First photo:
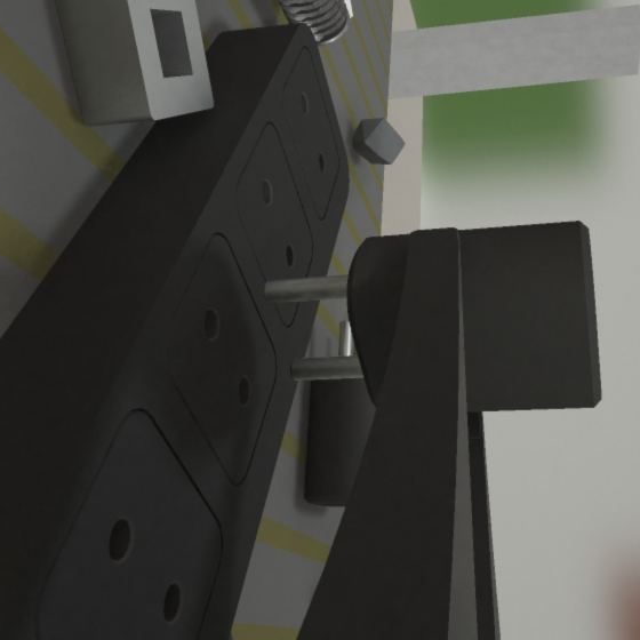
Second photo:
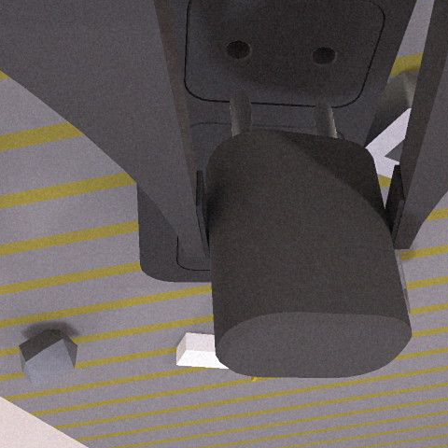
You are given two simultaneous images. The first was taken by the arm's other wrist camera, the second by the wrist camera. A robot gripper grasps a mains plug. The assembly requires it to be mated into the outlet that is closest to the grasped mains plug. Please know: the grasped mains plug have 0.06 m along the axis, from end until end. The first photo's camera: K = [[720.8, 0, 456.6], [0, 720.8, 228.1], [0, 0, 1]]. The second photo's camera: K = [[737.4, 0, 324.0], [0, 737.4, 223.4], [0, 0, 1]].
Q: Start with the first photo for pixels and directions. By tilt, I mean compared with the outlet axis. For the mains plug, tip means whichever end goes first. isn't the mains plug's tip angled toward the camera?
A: no
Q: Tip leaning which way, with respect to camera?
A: Away from the camera.
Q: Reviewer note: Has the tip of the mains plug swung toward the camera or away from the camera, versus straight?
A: The tip has swung 2.9° away from the camera.
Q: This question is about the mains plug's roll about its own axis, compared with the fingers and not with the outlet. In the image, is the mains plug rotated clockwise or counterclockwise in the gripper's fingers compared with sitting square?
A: clockwise
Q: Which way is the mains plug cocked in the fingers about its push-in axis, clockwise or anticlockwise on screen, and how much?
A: clockwise, 17.0°
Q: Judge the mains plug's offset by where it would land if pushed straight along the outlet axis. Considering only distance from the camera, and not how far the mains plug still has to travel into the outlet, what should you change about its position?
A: Move it closer to the camera
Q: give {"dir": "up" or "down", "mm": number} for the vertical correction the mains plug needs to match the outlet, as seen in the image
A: {"dir": "down", "mm": 4.5}
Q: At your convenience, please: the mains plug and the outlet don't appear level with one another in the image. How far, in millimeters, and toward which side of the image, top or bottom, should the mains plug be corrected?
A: Toward the bottom, 4.5 mm
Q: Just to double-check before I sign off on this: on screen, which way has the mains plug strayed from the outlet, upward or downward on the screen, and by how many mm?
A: Upward, 4.5 mm
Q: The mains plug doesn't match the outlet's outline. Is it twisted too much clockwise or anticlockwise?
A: clockwise
